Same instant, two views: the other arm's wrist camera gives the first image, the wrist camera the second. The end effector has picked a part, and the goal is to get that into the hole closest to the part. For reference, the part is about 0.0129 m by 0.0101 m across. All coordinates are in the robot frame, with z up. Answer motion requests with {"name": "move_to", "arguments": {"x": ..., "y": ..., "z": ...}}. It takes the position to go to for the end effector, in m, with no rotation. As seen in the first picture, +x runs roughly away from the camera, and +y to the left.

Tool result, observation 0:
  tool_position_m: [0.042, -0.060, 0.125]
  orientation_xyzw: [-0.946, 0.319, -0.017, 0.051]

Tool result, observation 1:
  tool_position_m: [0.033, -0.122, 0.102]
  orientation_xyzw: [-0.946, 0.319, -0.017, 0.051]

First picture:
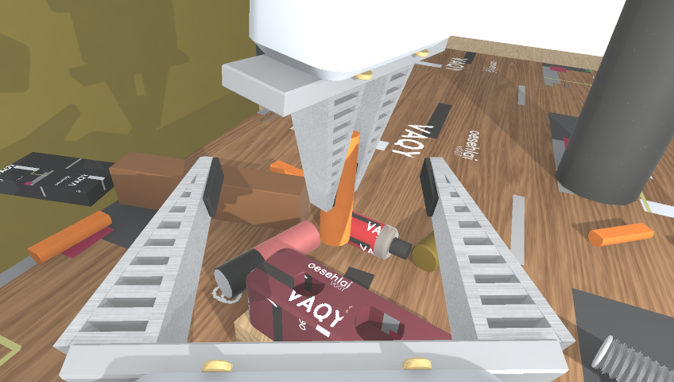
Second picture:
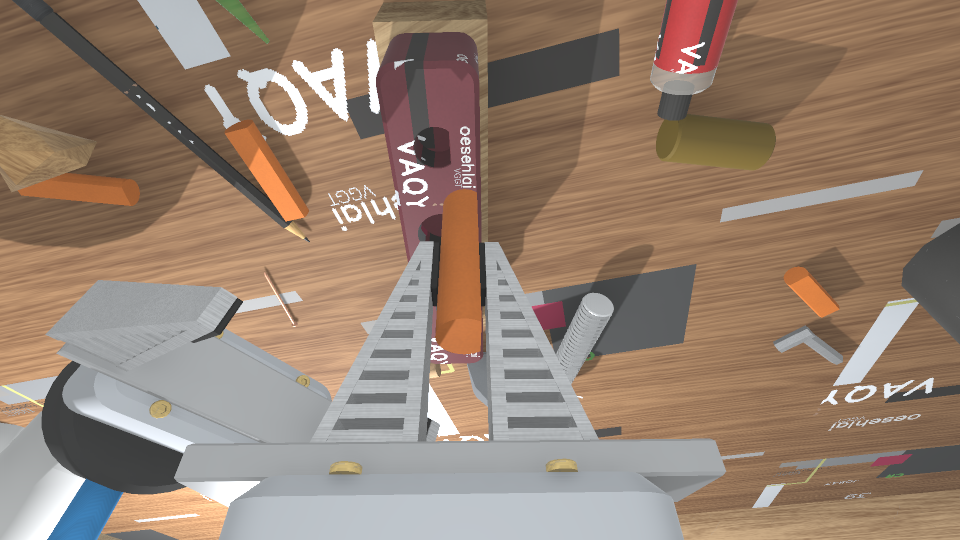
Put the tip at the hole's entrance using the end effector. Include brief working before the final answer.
Now at [0.033, -0.122, 0.102]
Move by [-0.004, 0.011, -0.025]
x: 0.033 - 0.004 = 0.029
y: -0.122 + 0.011 = -0.111
z: 0.102 - 0.025 = 0.077
Answer: {"name": "move_to", "arguments": {"x": 0.029, "y": -0.111, "z": 0.077}}
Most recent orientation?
[-0.946, 0.319, -0.017, 0.051]
